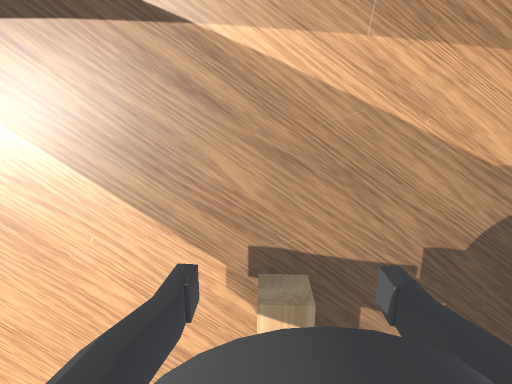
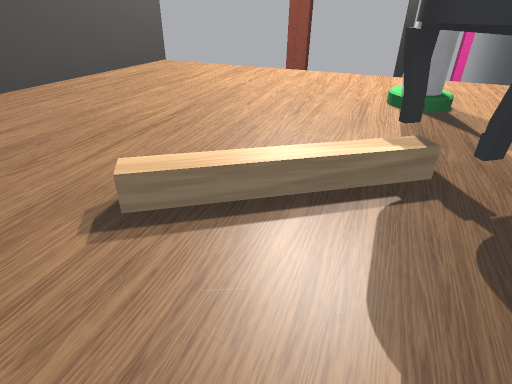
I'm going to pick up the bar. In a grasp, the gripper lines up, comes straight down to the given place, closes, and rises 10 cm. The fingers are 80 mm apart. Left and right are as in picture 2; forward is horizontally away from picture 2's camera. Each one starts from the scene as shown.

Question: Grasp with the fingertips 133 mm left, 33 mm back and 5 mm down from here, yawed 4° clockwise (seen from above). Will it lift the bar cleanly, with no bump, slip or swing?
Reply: Yes.

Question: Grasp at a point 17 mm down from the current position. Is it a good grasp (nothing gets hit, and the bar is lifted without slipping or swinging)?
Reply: No.

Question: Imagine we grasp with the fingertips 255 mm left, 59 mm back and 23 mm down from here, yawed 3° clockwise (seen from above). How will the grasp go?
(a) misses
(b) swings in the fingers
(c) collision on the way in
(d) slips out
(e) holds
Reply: e

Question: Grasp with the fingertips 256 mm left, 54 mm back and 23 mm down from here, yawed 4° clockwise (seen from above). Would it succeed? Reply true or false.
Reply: true

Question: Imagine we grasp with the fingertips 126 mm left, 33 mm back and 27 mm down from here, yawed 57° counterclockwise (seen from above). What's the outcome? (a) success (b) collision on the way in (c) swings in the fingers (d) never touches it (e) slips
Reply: b

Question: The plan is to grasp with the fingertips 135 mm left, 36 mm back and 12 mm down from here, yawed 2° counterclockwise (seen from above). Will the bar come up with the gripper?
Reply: Yes

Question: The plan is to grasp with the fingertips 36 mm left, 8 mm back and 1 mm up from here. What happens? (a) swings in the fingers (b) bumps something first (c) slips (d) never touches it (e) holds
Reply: d

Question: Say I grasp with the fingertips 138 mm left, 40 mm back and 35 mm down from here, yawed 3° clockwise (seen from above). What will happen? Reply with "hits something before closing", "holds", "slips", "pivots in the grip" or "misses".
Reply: hits something before closing

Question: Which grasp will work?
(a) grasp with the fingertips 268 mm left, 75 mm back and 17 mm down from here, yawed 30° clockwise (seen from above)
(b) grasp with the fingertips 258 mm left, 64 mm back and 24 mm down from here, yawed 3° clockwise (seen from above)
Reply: (b)
